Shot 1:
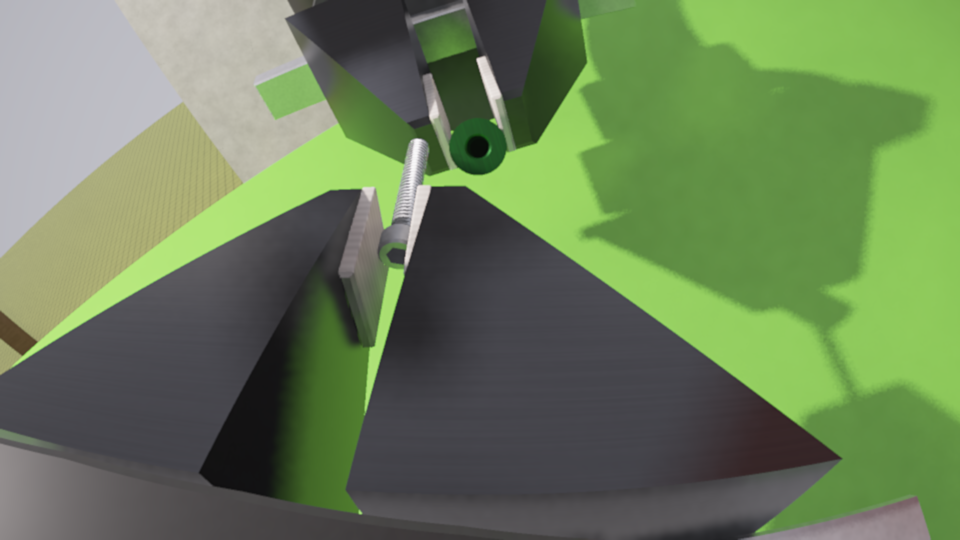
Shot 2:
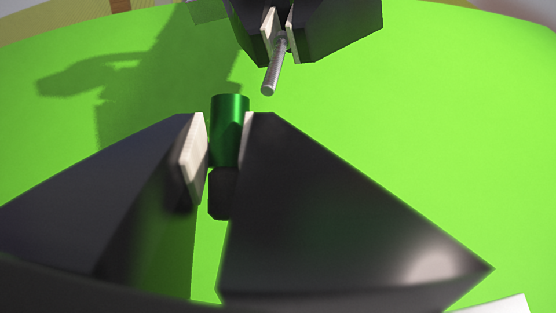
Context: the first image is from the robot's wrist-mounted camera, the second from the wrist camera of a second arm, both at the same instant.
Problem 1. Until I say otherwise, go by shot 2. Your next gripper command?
Tilt the held bolt's tail end 13° left and 31° to the near side, pivoting on its leading end. Shift the held bolt 10.0 mm left and 4.4 mm to the far side. Then guide it straight in.
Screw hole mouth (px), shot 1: x=477, y=146
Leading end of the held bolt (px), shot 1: x=418, y=147
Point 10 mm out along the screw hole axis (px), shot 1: x=476, y=145
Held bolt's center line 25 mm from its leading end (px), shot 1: x=401, y=236
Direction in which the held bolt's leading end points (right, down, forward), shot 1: [0.01, -0.70, 0.71]
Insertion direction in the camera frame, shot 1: [0.01, -0.20, 0.98]
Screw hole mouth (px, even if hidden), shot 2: x=230, y=99
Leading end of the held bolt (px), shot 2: x=267, y=91
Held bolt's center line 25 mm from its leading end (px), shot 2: x=282, y=44
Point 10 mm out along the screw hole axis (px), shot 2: x=231, y=66
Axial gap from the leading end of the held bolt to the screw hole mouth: 1.1 mm
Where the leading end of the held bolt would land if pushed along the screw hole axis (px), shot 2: x=267, y=95
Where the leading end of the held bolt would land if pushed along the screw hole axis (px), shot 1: x=419, y=147

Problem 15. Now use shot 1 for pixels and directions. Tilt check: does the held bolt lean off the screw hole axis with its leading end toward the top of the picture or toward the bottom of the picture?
Up

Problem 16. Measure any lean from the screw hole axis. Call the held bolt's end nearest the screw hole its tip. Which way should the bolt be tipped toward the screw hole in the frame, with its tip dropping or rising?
dropping
